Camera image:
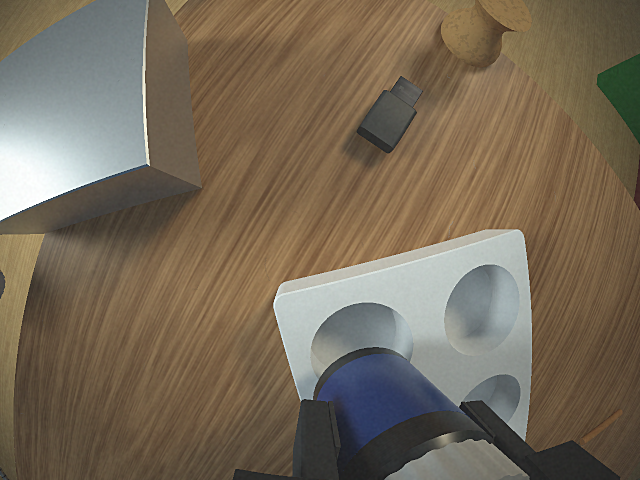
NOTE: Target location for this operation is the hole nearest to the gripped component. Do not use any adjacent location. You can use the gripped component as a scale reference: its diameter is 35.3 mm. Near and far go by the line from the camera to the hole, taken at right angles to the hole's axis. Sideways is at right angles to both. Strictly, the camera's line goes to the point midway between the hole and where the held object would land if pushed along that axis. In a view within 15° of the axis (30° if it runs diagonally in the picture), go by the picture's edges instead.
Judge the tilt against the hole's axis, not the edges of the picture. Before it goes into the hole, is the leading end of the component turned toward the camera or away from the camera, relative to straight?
toward

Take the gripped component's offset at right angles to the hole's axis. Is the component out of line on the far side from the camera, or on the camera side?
On the far side from the camera, 9.4 mm.

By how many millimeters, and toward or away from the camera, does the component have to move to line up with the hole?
9.4 mm toward the camera.

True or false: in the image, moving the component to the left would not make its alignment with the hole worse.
False

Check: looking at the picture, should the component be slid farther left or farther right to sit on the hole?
Farther right

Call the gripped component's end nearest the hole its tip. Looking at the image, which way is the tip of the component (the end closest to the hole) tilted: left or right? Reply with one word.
left
